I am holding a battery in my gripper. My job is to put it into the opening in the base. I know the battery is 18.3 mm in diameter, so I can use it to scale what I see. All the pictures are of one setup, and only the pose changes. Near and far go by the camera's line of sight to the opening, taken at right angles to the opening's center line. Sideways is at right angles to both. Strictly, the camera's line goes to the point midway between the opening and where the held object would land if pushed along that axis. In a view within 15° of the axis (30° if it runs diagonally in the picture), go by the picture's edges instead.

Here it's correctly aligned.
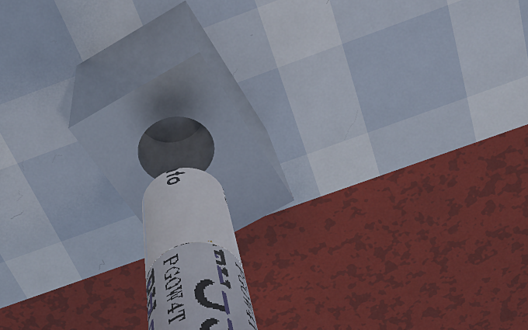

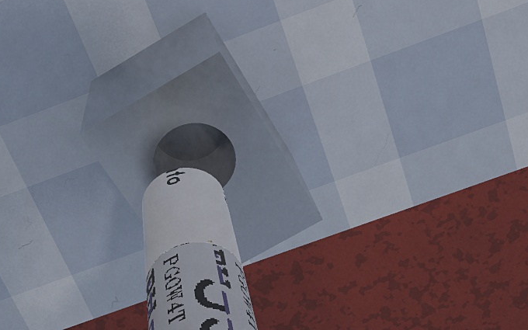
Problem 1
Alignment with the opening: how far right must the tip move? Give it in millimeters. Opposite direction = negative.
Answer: 3.7
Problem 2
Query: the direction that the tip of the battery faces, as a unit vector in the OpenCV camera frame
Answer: [-0.08, -0.43, 0.90]

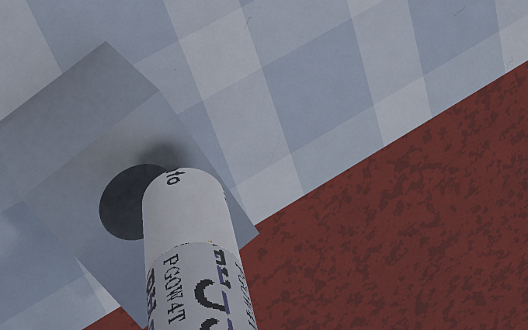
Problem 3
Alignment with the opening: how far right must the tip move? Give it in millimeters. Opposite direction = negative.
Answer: -7.6
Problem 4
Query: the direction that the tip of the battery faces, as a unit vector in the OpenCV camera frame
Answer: [-0.08, -0.43, 0.90]

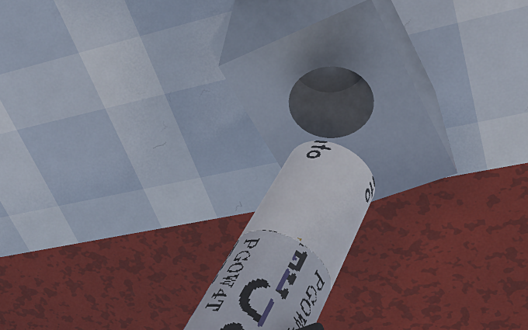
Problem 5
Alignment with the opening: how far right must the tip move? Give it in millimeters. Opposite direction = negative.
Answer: 0.4
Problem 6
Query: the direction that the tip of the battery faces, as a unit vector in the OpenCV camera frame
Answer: [0.48, -0.56, 0.68]

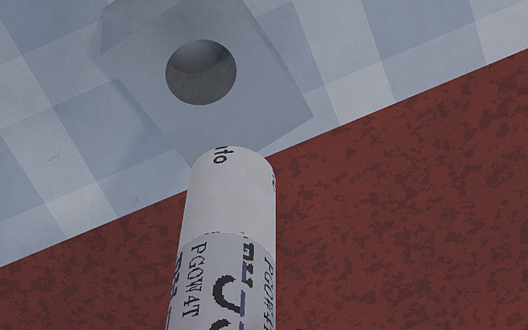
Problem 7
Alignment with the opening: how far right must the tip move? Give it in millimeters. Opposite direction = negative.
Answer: -0.8
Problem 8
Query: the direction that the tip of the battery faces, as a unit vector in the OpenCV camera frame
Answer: [0.11, -0.53, 0.84]

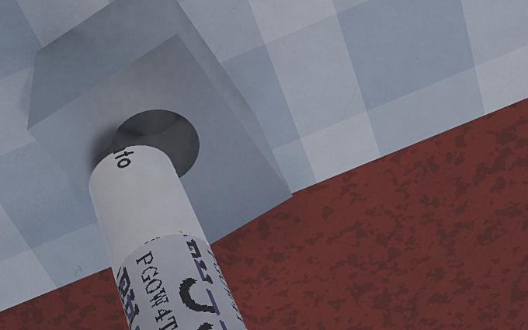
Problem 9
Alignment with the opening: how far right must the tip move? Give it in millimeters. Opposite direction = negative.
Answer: 5.9
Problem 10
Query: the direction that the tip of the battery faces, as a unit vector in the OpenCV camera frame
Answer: [-0.29, -0.55, 0.78]

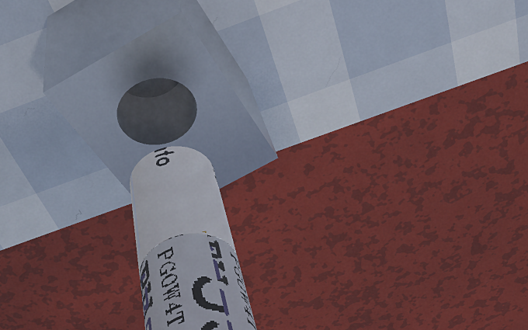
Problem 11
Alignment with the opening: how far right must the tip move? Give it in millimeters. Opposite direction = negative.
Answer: -0.6
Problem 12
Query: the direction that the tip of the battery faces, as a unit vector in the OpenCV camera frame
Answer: [-0.13, -0.54, 0.83]
